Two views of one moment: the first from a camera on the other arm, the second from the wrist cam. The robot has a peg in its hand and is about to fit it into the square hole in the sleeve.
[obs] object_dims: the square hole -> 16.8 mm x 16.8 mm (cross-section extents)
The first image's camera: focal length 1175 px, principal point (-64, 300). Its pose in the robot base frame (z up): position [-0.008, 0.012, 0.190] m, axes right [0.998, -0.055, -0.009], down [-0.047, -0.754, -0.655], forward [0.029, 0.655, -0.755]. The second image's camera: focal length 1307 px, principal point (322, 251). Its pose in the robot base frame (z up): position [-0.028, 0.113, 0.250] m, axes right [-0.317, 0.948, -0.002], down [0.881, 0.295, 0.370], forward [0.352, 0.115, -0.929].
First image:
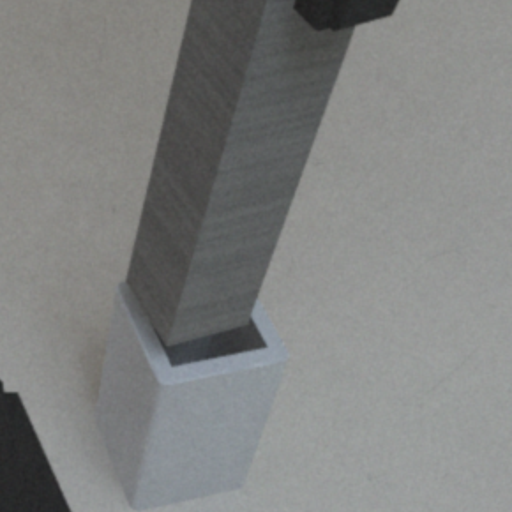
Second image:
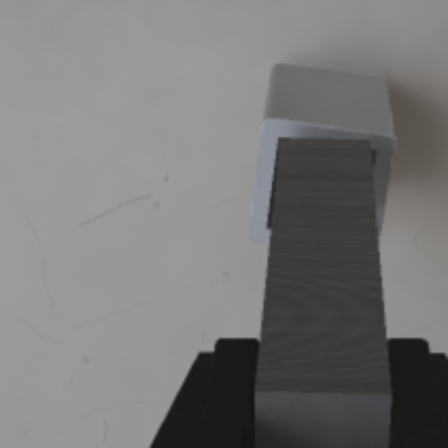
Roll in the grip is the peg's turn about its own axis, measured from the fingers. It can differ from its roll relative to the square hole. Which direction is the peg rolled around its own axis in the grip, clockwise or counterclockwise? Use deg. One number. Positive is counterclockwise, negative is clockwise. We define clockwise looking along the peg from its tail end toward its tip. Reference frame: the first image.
-1
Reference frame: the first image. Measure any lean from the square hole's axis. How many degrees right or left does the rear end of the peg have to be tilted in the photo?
2° left.
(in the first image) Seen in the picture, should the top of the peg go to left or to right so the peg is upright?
left
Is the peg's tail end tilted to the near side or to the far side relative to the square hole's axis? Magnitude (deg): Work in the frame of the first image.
2 deg to the far side
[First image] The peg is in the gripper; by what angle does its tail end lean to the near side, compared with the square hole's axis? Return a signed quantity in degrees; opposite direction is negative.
-2
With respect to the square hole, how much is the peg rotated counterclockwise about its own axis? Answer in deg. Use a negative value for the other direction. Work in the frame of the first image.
7
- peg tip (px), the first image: (185, 302)
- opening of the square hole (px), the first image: (200, 318)
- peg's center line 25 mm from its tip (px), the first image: (219, 189)
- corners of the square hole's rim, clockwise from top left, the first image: (136, 291), (227, 273), (268, 347), (171, 367)
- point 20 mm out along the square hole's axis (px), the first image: (221, 235)
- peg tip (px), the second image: (323, 180)
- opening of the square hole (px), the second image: (320, 190)
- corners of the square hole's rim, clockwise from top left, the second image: (278, 136), (377, 150), (362, 241), (265, 229)
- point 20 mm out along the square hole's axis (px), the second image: (320, 231)
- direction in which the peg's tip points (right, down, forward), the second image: [0.00, -0.42, 0.91]
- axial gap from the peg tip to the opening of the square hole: 5 mm
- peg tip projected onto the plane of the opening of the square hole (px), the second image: (323, 170)
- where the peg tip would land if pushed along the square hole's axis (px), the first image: (181, 322)
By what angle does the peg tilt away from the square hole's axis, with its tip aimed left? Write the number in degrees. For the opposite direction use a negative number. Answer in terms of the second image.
0
